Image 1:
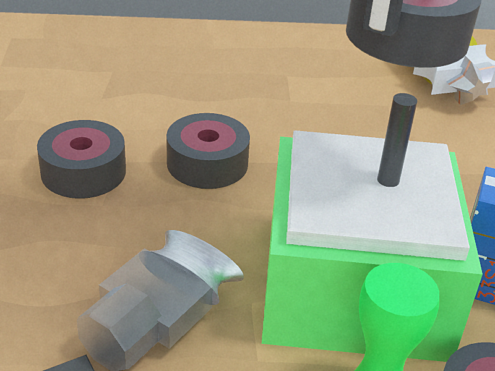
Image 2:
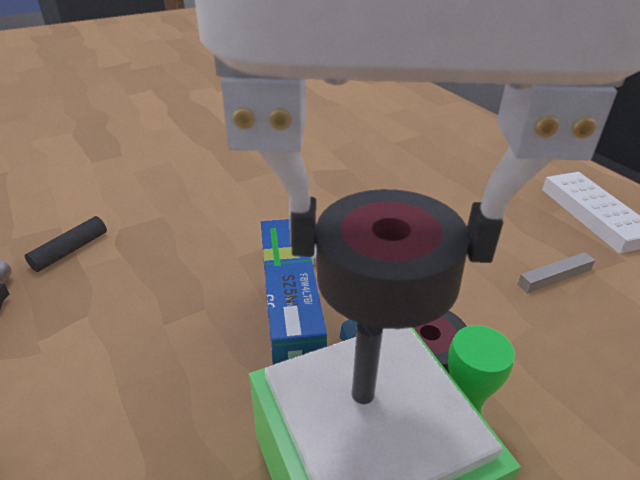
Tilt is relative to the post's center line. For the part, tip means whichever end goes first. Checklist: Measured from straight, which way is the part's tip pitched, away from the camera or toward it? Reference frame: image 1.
The tip is pitched 1.8° toward the camera.

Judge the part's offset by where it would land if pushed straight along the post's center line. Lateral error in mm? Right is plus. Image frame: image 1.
-4.0 mm

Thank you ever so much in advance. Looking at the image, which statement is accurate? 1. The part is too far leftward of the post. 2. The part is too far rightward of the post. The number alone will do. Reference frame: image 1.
1

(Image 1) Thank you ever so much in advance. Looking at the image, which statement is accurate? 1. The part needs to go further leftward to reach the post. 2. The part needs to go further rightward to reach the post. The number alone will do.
2

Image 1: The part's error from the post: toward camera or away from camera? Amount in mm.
Toward camera, 2.4 mm.
